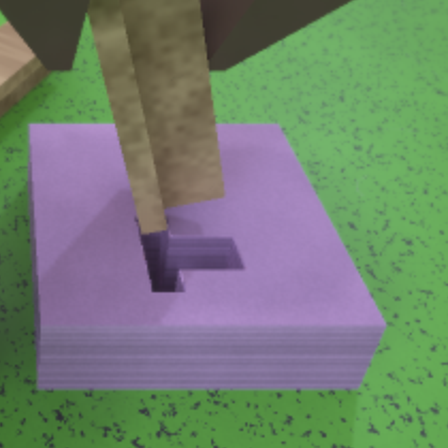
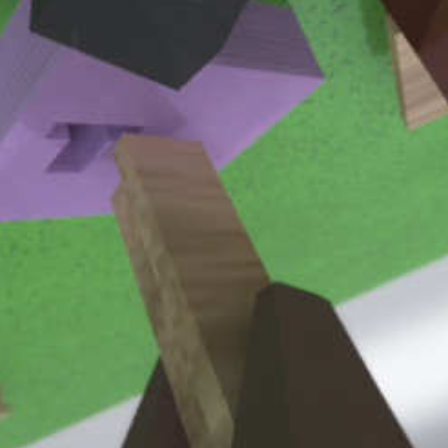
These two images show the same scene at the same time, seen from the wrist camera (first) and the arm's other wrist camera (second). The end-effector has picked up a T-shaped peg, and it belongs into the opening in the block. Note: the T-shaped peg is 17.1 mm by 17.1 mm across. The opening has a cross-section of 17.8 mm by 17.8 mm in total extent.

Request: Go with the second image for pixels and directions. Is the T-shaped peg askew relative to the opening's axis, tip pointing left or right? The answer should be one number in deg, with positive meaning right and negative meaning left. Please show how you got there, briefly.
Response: Tip at [144, 169]
30 mm back along its center line: [199, 309]
If it were straight, that would be at [187, 331]
The difference has a component of 14.4 px right
At about 6.25 px/mm, that's 14.4 / 6.25 = 2.3 mm
Its rear end leans asin(2.3 / 30) = 4° that way, so its tip points left
Final answer: -4
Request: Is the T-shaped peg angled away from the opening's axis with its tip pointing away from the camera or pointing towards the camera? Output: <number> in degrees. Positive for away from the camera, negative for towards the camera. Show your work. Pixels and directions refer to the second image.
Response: If it were straight, the T-shaped peg would be seen about 67° from end-on
It's seen about 52° from end-on
Its rear end leans 67 - 52 = 15° towards the camera, so its tip points away from the camera
Final answer: 15
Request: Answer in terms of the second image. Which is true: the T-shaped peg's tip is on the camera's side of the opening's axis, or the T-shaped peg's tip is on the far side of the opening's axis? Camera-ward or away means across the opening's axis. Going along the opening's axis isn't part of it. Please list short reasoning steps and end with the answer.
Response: The second image: tip at [144, 169], opening at [83, 150]
The first image: tip at [177, 191], opening at [191, 252]
Let g be the gap along the axis, d the offset away from the second image's camera, and s the offset to the right in the second image
s ≈ 10.1 mm
In the second image it looks 6.3 mm out along the axis: 0.9 g + 0.44 d - 0.02 s = 6.3
In the first image it looks -4.9 mm across the axis (right is positive): 0.58 d - 0.82 s = -4.9
Solving: g = 4.4 mm, d = 5.8 mm
Final answer: Far side
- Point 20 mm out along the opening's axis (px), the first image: [207, 171]
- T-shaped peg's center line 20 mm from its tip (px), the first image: [163, 120]
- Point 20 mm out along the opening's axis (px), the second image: [105, 256]
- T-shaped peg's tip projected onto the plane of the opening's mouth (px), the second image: [138, 149]
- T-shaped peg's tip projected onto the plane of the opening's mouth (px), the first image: [174, 207]
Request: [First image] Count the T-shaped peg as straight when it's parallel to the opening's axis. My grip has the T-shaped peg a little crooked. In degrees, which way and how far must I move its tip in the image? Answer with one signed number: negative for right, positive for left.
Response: 13°
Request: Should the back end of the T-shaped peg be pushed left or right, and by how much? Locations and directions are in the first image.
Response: Right, 13°
